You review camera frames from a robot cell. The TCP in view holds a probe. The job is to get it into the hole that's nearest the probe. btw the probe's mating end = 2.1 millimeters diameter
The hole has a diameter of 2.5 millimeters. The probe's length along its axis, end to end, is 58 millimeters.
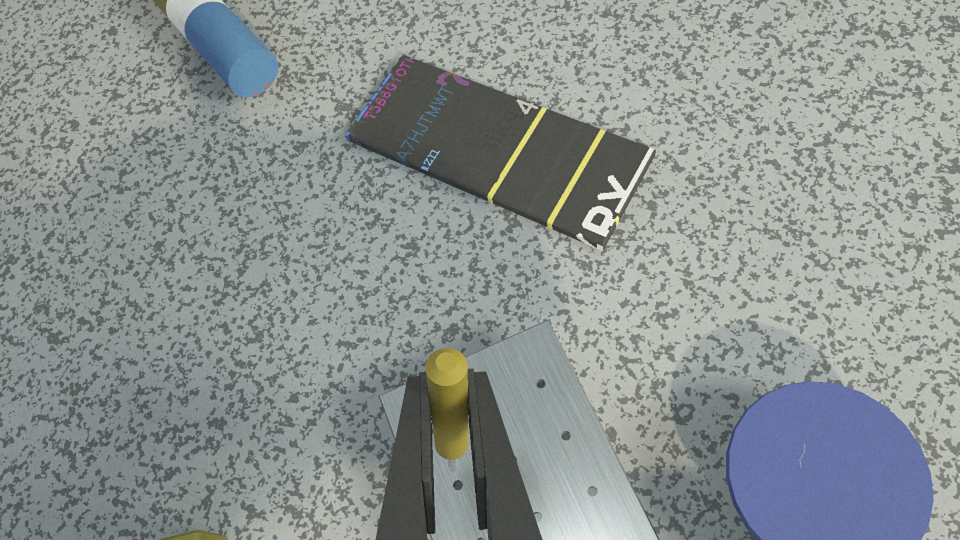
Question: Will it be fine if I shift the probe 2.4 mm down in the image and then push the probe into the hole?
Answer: Not yet. Tilt the probe's rear end 7.9 degrees left and 9.0 degrees down in the image, pivoting on its tip. Then make that move, and push it straight in.
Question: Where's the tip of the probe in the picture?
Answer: (453, 471)
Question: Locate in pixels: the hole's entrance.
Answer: (457, 485)
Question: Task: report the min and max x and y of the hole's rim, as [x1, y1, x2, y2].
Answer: [453, 480, 462, 490]
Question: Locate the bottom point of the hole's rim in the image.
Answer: (457, 490)
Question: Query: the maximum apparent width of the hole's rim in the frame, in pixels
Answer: 10 px
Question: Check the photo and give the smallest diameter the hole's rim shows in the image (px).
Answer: 10 px
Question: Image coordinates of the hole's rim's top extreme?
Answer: (458, 480)
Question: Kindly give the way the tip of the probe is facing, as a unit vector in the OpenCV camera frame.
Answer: [-0.01, 0.55, 0.83]
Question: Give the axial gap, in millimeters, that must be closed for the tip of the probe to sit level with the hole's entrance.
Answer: Hard to tell from nearly end-on: roughly 0 to 10 mm. A side view would help.
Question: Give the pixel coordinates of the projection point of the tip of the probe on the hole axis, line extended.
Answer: (453, 481)
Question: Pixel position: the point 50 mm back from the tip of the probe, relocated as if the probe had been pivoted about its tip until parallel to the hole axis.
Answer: (408, 423)
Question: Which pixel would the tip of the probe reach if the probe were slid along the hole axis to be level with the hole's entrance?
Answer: (457, 475)
